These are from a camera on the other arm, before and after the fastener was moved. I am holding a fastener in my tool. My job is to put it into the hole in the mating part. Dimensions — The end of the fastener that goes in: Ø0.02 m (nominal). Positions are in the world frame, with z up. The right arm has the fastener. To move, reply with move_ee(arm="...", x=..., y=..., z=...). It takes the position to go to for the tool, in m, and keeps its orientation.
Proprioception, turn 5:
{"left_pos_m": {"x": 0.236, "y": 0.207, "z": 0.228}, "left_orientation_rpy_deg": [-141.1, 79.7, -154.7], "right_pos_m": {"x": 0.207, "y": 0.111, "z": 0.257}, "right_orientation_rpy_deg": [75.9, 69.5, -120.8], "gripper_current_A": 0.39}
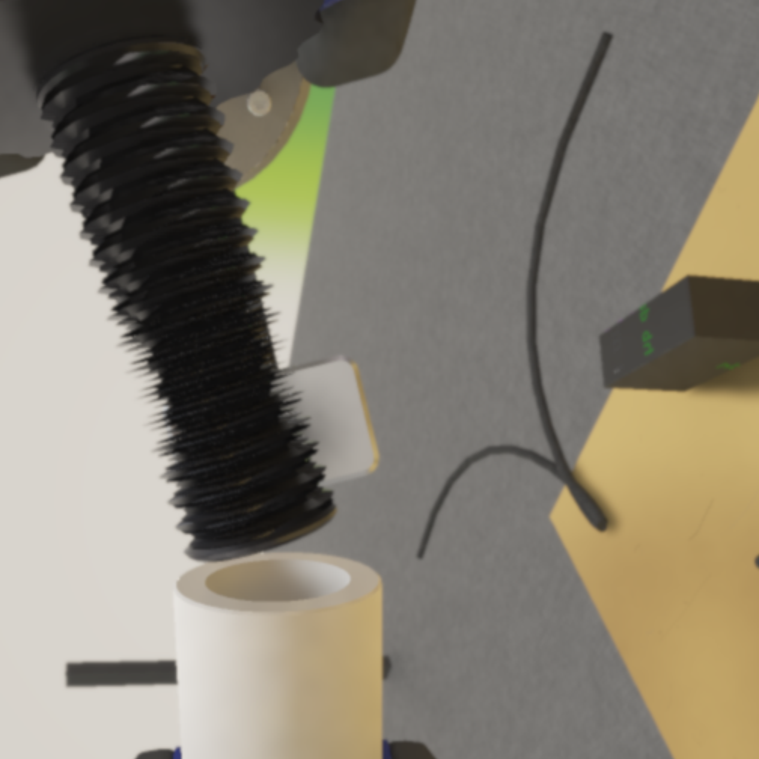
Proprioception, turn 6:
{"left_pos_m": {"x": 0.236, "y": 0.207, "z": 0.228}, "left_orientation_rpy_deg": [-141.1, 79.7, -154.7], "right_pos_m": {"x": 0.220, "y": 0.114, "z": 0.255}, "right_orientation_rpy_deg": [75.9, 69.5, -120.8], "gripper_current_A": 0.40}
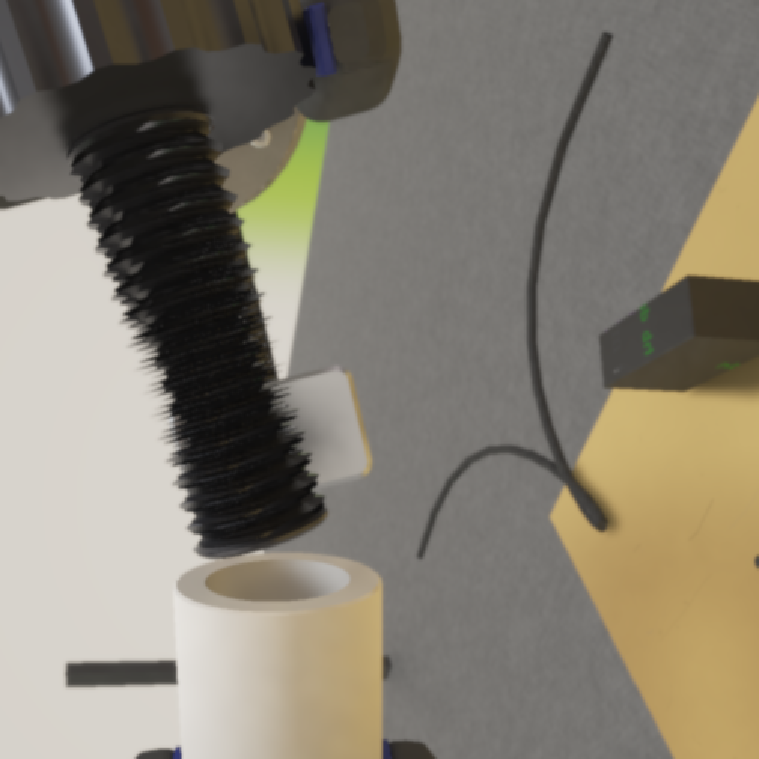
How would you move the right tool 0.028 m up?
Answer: move_ee(arm="right", x=0.220, y=0.114, z=0.283)
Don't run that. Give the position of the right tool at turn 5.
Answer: {"x": 0.207, "y": 0.111, "z": 0.257}
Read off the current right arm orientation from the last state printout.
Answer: [75.9, 69.5, -120.8]
